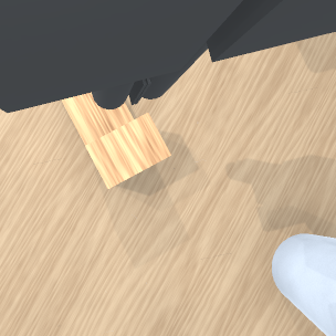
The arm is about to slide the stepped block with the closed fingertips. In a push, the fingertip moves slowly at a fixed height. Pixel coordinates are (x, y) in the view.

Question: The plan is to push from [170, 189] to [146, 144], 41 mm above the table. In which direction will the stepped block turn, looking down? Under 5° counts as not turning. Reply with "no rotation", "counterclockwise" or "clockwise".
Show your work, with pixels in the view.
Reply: In the view, it goes mostly up.
The center of mass is at [117, 142].
The push's line passes right of the center of mass.
Pushing up, right of the center of mass, turns it counterclockwise.
Answer: counterclockwise
